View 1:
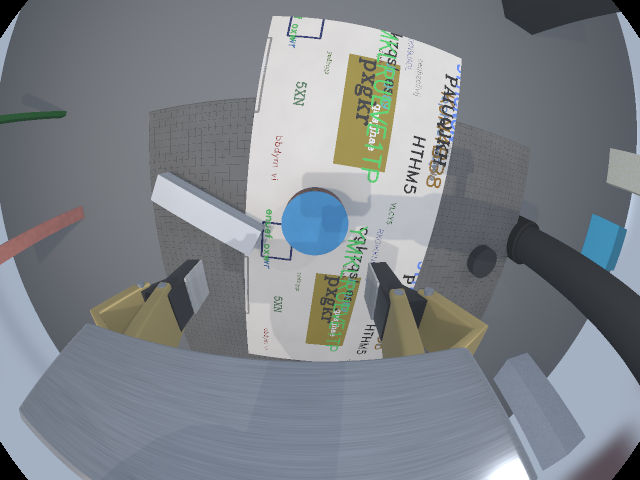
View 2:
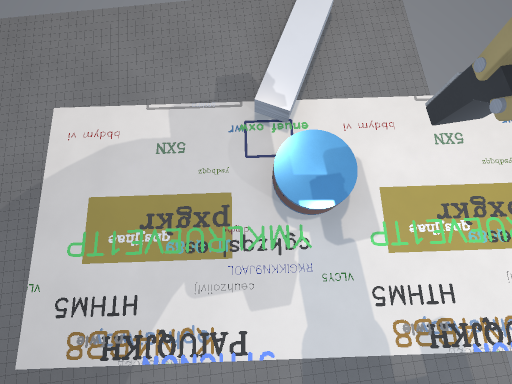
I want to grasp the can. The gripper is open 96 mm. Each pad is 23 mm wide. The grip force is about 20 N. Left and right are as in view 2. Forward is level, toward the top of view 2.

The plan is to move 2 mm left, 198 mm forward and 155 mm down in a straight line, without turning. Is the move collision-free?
Yes.
